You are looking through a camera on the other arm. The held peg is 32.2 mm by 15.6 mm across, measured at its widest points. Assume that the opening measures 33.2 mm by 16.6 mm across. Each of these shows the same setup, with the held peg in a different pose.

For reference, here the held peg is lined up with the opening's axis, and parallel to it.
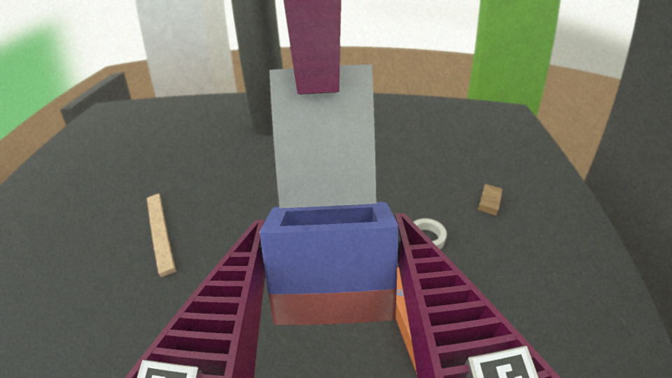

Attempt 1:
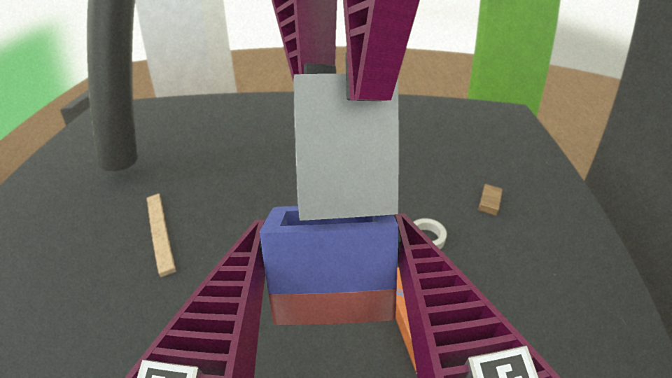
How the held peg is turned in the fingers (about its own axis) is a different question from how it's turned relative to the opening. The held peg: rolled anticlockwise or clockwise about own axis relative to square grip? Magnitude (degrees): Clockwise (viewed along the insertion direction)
Clockwise, 26 degrees
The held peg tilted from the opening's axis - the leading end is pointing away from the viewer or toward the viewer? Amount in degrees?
Toward, 2 degrees
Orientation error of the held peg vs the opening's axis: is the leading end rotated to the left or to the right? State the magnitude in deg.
Left, 1 degree
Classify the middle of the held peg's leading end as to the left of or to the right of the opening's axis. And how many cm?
Right, 0.60 cm
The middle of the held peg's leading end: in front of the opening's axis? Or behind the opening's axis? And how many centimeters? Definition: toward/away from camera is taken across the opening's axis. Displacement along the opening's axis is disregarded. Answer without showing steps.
In front, 0.44 cm
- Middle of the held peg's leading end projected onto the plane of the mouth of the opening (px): (346, 219)

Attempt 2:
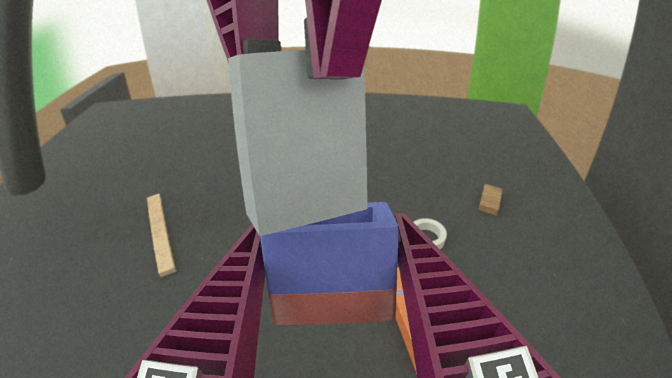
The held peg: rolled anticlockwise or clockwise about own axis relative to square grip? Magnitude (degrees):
Clockwise, 24 degrees
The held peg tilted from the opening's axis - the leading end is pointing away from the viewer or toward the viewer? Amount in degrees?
Away, 7 degrees
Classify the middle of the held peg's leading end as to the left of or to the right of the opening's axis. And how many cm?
Left, 0.73 cm
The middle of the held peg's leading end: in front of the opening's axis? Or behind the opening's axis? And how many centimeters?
In front, 2.08 cm
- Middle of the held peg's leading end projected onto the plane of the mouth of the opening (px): (308, 239)

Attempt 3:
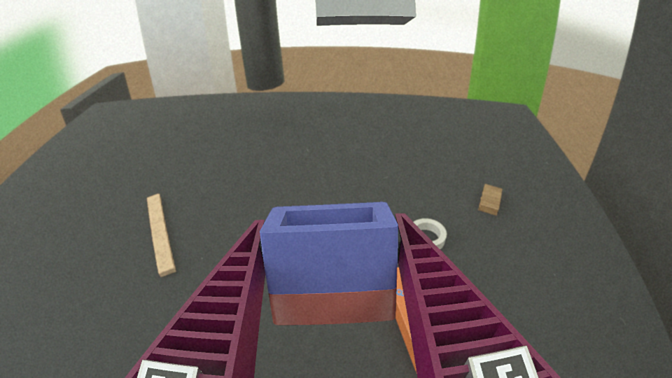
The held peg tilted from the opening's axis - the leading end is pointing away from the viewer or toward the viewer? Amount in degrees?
Away, 2 degrees
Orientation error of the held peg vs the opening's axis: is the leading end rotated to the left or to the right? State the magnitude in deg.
0 degrees
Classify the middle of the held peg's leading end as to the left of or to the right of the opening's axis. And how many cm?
Right, 1.52 cm
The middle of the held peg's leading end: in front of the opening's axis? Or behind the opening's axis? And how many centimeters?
Behind, 0.08 cm
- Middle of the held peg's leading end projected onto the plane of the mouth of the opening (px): (371, 213)

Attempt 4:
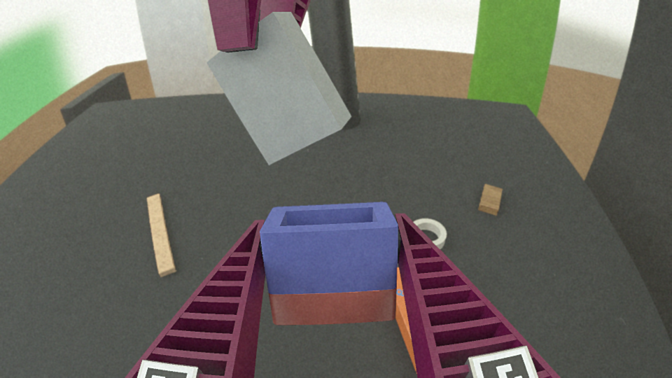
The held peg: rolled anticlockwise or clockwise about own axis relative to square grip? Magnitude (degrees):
Clockwise, 5 degrees
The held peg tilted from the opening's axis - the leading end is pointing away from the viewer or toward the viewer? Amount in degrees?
Away, 4 degrees
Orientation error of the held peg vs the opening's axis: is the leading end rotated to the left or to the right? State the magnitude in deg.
Right, 27 degrees
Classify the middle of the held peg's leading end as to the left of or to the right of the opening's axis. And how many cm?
Left, 0.53 cm
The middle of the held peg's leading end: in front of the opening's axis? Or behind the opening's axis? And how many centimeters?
Behind, 1.07 cm
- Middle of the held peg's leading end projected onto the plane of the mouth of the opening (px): (314, 208)

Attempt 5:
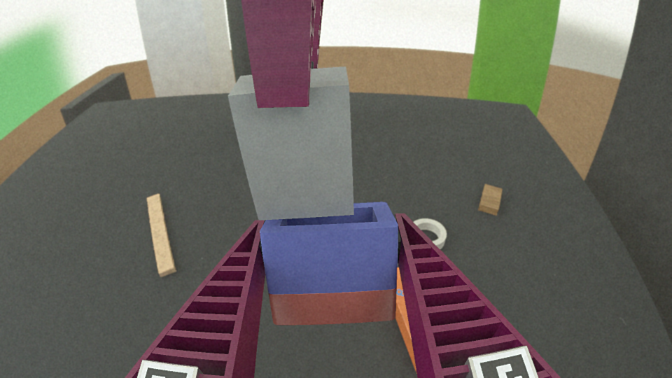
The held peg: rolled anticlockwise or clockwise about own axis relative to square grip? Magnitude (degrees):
0 degrees
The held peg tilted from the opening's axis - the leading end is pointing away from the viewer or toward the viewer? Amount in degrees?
Away, 24 degrees
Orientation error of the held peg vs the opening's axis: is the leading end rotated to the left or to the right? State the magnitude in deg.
Right, 2 degrees
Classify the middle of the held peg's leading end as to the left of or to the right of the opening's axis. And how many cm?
Left, 0.76 cm
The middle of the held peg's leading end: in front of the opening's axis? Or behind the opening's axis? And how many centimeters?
In front, 0.06 cm
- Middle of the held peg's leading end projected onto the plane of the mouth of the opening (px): (307, 218)

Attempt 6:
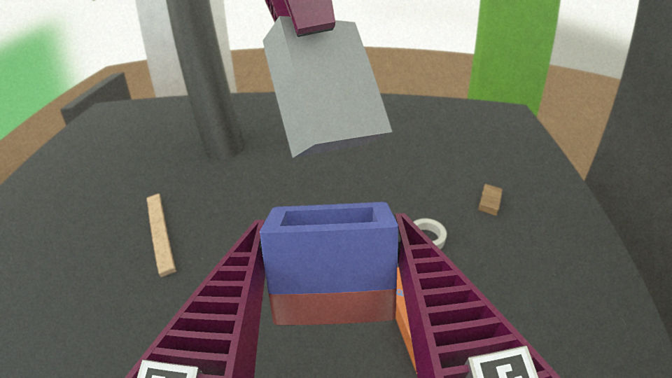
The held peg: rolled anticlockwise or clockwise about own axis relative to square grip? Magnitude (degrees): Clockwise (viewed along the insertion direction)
Anticlockwise, 26 degrees
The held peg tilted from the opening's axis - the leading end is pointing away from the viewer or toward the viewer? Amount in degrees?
Toward, 16 degrees
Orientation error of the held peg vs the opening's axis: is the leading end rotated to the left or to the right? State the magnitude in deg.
Right, 13 degrees
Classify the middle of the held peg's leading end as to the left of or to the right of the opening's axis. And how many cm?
Right, 0.64 cm
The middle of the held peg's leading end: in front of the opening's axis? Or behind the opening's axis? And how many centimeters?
In front, 0.06 cm
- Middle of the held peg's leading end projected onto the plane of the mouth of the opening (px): (346, 215)

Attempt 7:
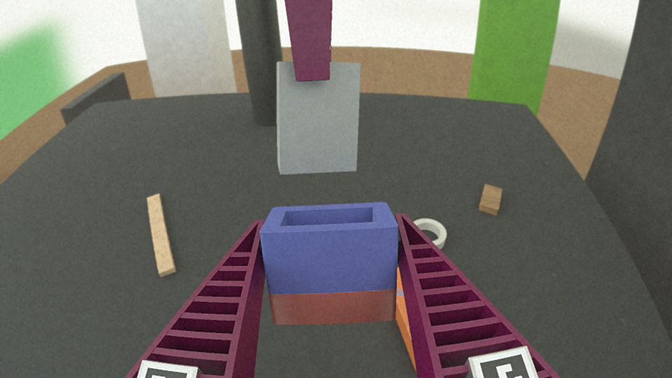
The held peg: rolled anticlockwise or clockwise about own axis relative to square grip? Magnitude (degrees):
Anticlockwise, 13 degrees
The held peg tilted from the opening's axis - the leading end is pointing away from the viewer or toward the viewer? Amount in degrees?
Away, 6 degrees
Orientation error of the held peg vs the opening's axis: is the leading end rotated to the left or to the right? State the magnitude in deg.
Left, 4 degrees
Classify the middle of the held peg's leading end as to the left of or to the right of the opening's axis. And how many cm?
Left, 0.40 cm
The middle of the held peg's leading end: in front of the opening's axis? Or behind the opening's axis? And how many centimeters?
Behind, 3.10 cm
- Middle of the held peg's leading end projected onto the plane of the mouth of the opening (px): (317, 194)
